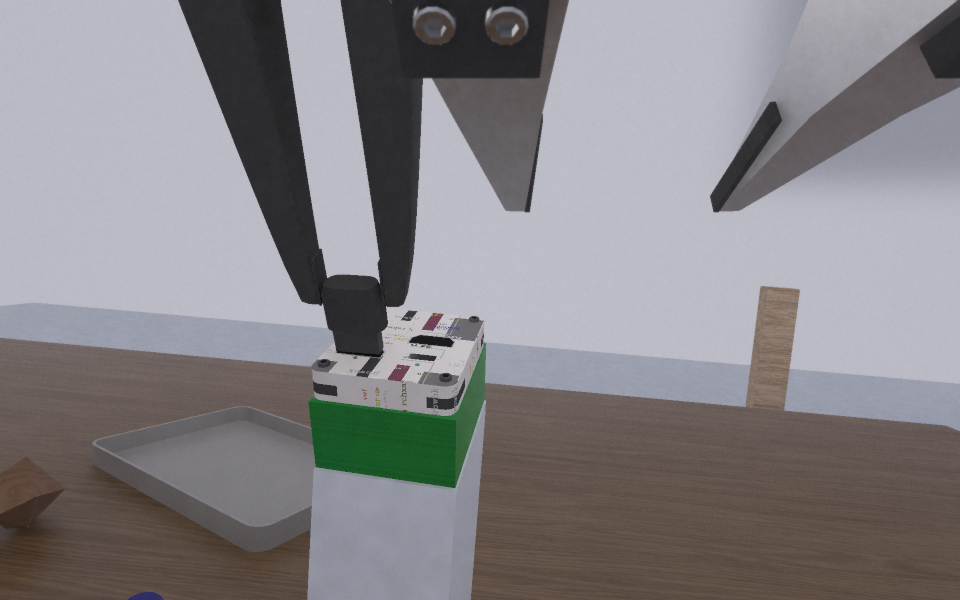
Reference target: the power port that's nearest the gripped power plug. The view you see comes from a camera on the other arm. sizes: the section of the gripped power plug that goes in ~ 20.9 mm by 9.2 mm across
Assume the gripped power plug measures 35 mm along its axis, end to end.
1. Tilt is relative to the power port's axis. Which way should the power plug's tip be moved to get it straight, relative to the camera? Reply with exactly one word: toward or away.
toward

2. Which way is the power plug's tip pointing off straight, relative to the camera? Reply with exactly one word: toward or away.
away

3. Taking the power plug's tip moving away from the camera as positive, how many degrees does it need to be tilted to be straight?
-10°

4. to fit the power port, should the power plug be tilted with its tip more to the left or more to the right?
left

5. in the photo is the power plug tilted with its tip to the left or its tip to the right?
right
